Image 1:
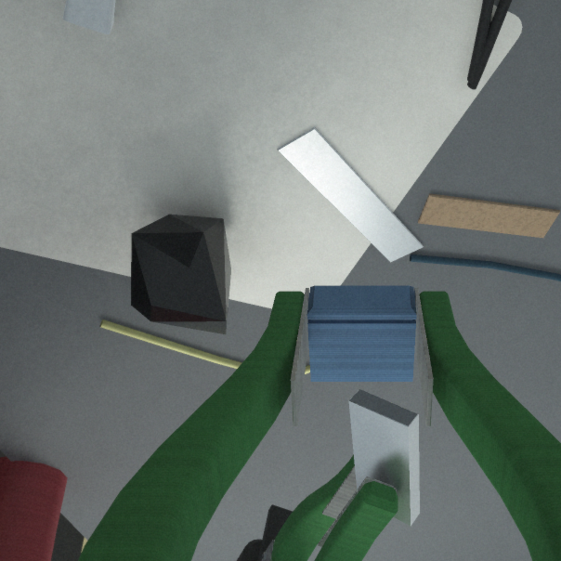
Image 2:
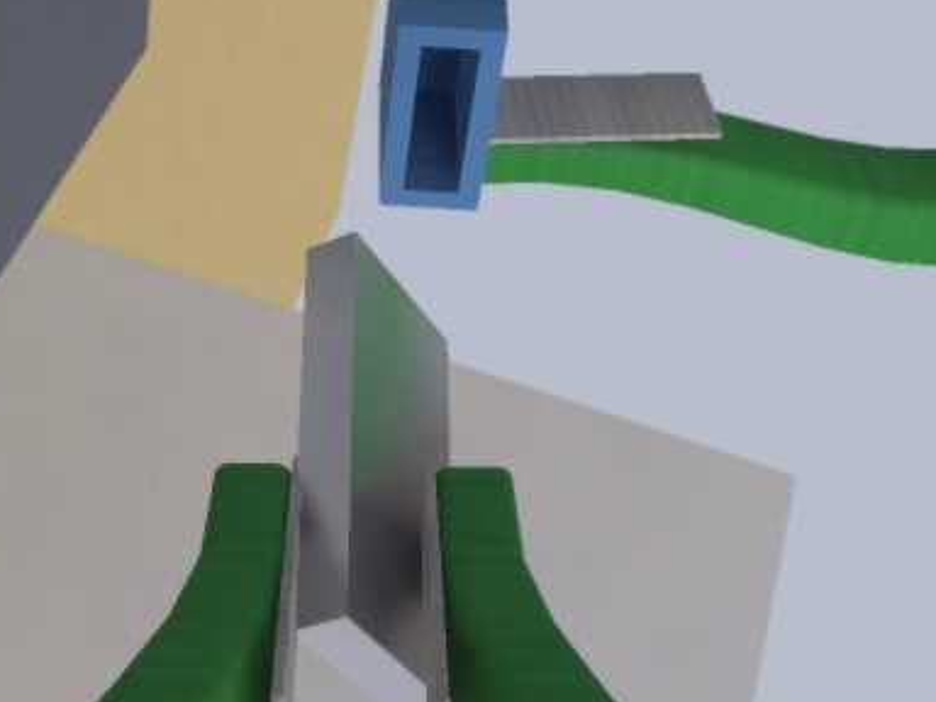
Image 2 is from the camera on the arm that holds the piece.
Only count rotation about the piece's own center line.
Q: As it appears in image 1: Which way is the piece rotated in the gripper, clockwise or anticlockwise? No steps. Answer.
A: clockwise
